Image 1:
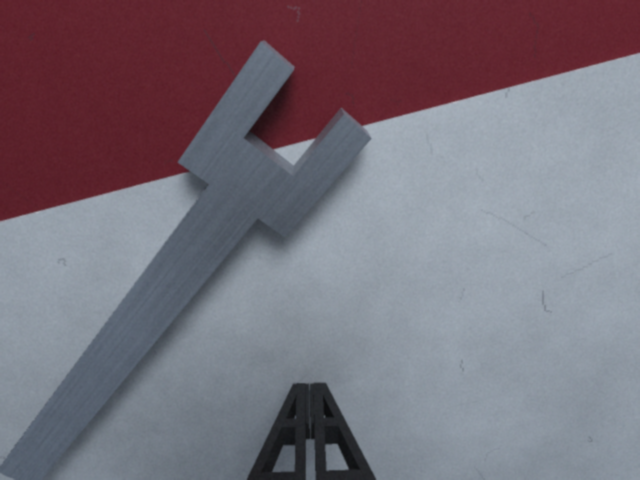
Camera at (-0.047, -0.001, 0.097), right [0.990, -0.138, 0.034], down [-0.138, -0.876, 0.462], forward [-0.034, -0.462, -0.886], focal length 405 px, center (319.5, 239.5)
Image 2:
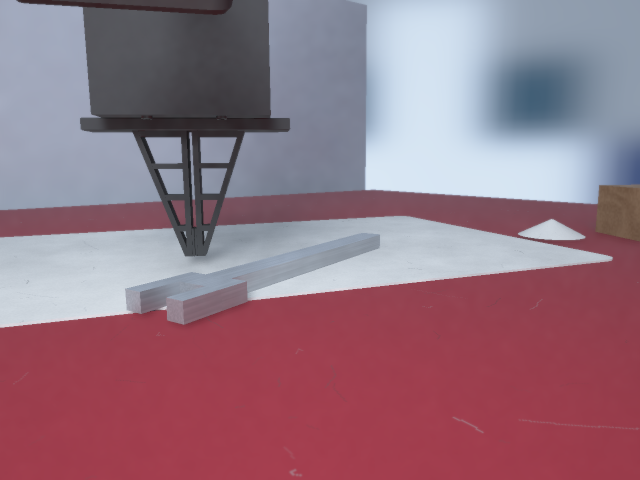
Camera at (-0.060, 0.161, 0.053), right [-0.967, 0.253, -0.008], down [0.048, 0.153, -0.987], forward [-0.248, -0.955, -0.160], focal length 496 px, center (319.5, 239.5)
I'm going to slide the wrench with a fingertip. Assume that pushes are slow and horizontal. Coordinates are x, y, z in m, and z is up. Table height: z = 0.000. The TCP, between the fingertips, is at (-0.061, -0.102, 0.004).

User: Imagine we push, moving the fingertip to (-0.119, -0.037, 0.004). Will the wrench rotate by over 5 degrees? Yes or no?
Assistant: Yes
